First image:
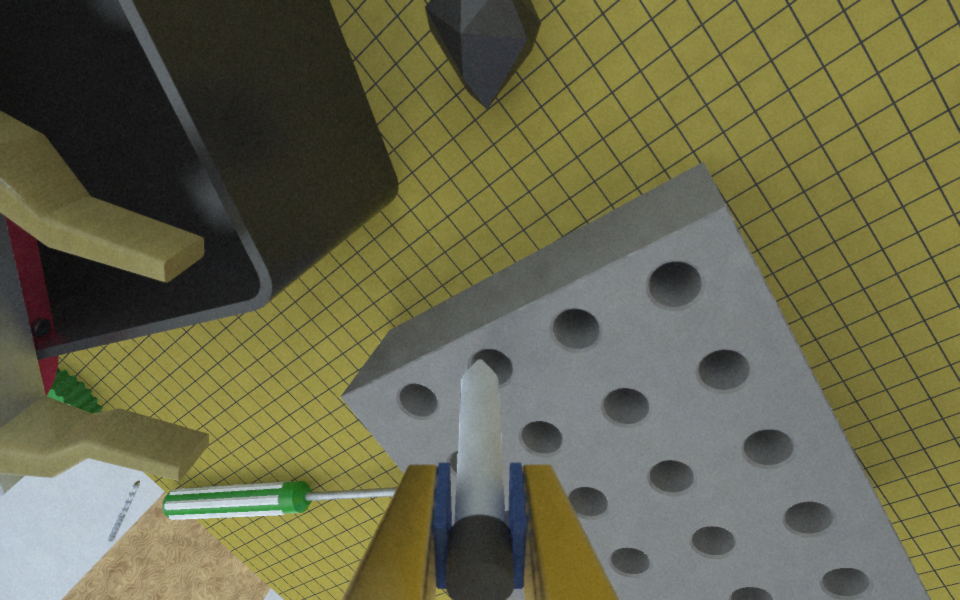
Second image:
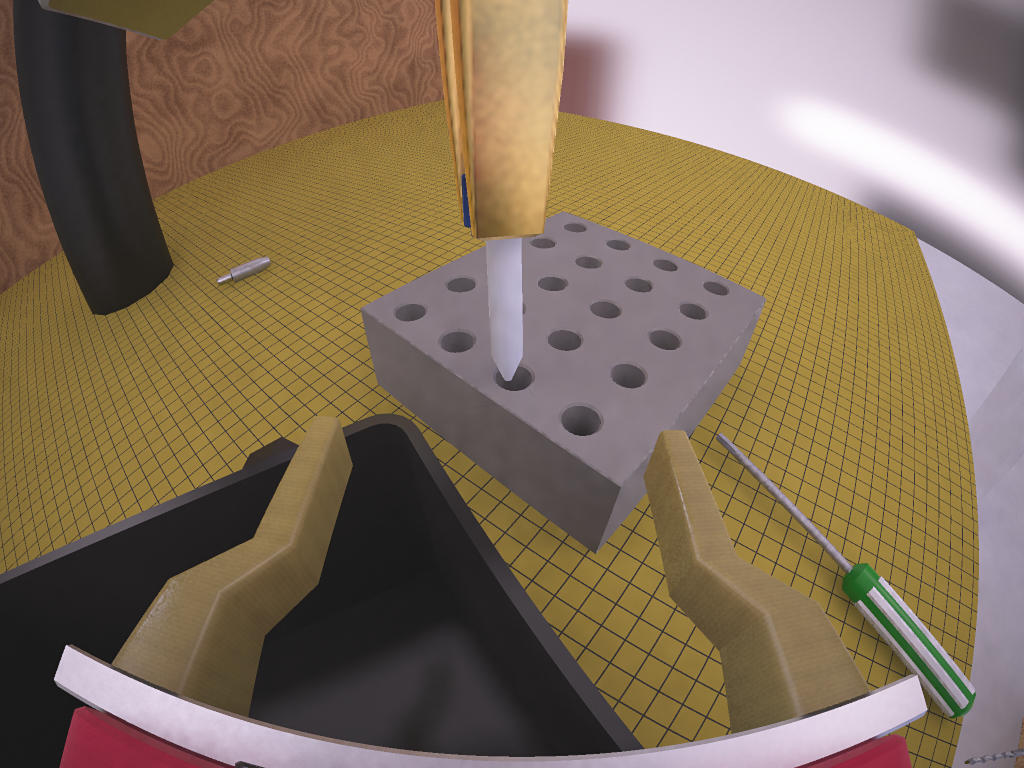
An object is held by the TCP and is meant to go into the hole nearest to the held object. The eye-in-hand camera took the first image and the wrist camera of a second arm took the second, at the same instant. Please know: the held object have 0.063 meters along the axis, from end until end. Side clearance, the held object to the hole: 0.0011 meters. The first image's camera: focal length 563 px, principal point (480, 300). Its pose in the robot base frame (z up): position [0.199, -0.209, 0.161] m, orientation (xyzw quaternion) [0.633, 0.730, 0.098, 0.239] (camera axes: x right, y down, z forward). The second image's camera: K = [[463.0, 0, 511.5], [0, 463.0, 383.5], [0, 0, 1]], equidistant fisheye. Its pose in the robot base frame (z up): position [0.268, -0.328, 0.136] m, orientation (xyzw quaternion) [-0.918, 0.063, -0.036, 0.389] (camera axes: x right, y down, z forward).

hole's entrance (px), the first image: (491, 368)
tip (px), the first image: (479, 363)
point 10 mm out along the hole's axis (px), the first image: (482, 391)
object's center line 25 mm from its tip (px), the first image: (479, 427)
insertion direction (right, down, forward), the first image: [0.22, -0.45, 0.87]
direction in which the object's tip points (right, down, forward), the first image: [0.00, -0.47, 0.88]
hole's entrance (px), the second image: (513, 376)
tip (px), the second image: (507, 378)
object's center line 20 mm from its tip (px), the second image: (505, 316)
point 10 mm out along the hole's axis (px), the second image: (514, 350)
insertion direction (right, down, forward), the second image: [-0.02, 0.72, 0.69]
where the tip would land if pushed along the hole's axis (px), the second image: (507, 383)
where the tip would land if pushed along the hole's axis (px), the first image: (481, 359)

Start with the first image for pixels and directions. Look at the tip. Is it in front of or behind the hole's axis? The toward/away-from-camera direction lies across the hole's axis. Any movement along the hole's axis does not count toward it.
in front

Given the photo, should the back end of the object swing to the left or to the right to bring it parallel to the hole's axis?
left

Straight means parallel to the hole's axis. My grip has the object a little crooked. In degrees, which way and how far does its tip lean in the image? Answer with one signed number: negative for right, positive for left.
13°

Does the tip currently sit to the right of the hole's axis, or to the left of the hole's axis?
left

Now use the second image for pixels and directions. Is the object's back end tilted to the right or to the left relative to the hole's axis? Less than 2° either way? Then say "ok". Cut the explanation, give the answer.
left

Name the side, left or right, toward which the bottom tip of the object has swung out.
right
